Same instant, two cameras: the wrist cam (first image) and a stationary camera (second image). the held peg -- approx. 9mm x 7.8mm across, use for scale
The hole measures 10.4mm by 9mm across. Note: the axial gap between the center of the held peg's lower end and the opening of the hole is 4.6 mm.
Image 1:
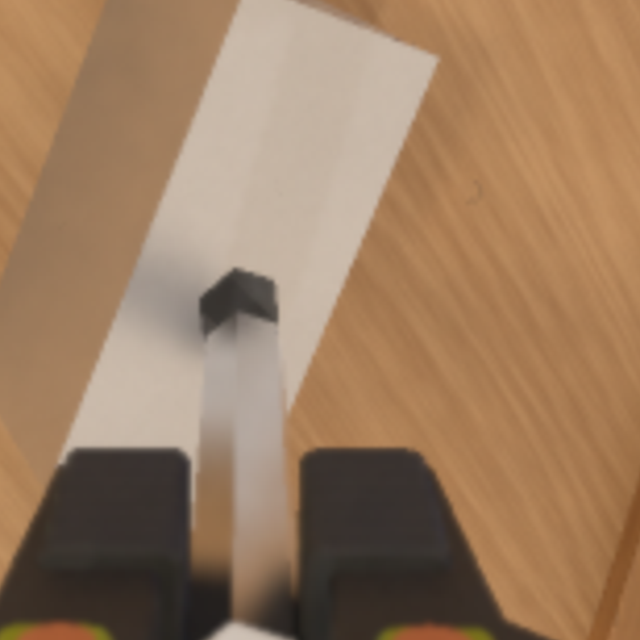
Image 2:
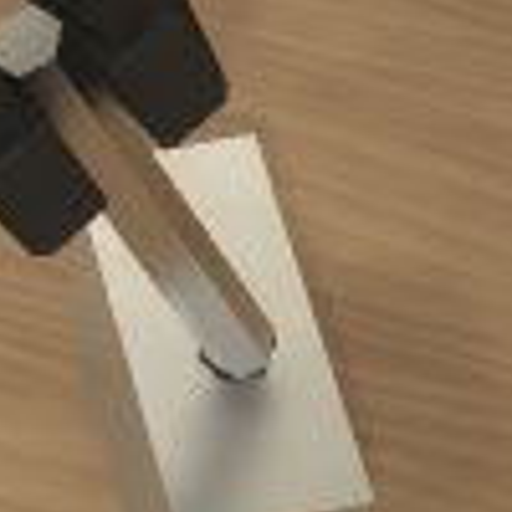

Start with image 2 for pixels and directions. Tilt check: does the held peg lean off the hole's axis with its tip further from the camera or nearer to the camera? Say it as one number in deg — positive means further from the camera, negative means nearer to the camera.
+10

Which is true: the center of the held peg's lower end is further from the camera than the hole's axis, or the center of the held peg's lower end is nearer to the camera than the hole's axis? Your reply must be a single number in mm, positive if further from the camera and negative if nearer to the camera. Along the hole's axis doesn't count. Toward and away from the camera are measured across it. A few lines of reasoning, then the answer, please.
Image 2: tip at (244, 347), hole at (236, 350)
Image 1: tip at (245, 349), hole at (239, 310)
Let g be the gap along the axis, d the offset away from image 2's camera, and s the offset to the right in image 2
s ≈ 1.0 mm
In image 2 it looks 0.5 mm out along the axis: 0.59 g + 0.81 d = 0.5
In image 1 it looks 2.6 mm across the axis (down is positive): -0.99 d - 0.13 s = 2.6
Solving: g = 4.6 mm, d = -2.8 mm
So: -2.8

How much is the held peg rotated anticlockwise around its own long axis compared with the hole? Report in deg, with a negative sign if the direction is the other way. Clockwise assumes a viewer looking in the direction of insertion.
+3

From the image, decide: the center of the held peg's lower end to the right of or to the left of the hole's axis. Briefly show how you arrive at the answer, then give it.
Tip at (244, 347), hole at (236, 350)
Gap along the axis ≈ 4.6 mm
Pushed straight in, it lands at (243, 368)
Its miss has a component of 7.7 px to the right
Scale that way ≈ 8.02 px/mm
Offset = 7.7 / 8.02 = 1.0 mm
So: right

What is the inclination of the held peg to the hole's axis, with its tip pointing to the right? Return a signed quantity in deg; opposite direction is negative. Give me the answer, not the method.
+19
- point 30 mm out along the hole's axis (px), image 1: (349, 416)
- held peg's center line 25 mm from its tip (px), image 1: (245, 428)
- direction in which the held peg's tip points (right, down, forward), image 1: [0.02, -0.30, 0.95]
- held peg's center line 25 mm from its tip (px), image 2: (178, 255)
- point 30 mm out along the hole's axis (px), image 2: (242, 202)
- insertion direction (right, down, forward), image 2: [0.00, 0.59, 0.81]
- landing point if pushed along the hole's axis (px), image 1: (230, 335)
